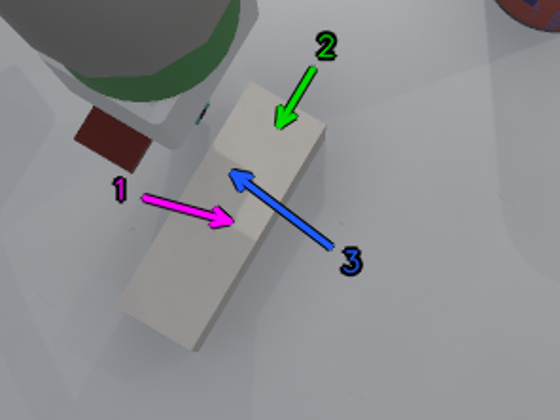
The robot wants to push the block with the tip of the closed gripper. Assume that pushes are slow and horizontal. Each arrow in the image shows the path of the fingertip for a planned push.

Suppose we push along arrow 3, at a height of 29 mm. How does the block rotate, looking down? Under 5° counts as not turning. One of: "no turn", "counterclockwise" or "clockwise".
counterclockwise
